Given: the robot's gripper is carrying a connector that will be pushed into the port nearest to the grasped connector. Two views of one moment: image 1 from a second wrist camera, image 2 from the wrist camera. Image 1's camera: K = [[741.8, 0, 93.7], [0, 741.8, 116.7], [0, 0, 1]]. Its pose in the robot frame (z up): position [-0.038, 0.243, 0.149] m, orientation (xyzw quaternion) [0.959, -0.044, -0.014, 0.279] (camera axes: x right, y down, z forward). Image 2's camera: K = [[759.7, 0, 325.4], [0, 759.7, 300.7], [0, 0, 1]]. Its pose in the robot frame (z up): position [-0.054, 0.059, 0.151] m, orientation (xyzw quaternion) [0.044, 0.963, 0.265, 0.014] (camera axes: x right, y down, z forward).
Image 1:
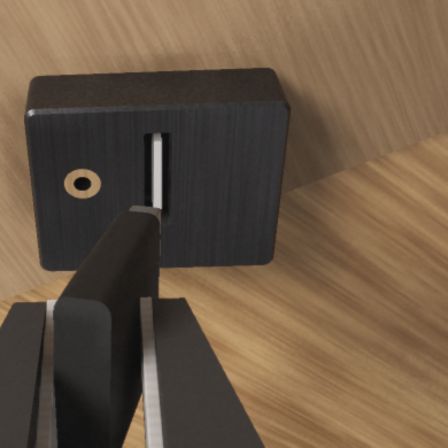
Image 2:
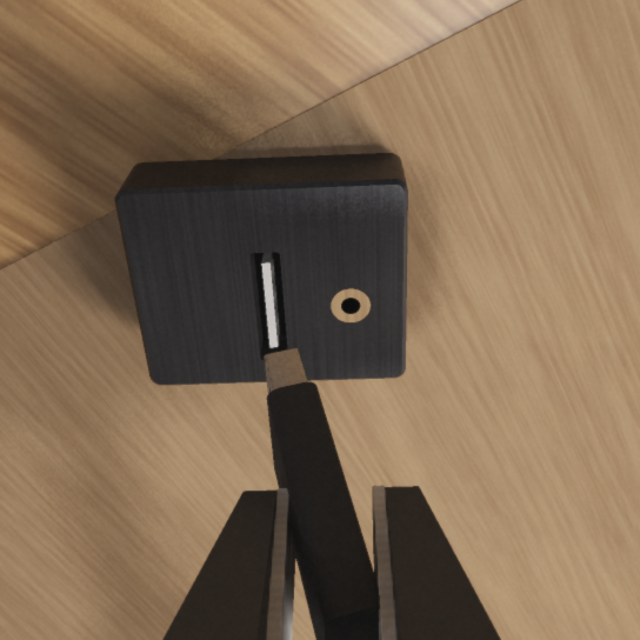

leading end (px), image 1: [145, 270]
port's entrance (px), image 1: [157, 181]
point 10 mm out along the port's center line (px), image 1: [161, 209]
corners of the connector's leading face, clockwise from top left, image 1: [131, 204], [161, 207], [158, 333], [129, 329]
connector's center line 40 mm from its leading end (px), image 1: [88, 381]
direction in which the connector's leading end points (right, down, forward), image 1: [0.27, -0.20, 0.94]
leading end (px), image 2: [283, 392]
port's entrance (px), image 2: [269, 308]
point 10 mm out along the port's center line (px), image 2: [266, 334]
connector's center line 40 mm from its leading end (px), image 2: [345, 618]
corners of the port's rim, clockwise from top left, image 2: [249, 253], [279, 252], [288, 359], [260, 360]
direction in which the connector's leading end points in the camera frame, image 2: [-0.26, -0.75, 0.61]
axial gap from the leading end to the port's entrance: 28.3 mm
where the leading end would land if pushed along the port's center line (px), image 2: [290, 309]
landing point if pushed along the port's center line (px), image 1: [138, 180]

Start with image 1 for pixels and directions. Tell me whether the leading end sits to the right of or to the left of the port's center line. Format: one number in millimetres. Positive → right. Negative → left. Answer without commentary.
-4.3

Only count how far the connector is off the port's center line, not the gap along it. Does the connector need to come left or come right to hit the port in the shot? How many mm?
Right, 4.3 mm

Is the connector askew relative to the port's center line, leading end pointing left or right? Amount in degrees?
right, 12.9°

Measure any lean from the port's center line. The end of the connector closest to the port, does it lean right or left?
It leans right.

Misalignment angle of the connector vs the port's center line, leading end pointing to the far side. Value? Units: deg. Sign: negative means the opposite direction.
+21.9

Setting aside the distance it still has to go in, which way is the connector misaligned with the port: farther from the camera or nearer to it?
Nearer

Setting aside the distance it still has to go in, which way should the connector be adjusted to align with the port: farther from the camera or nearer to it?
Farther
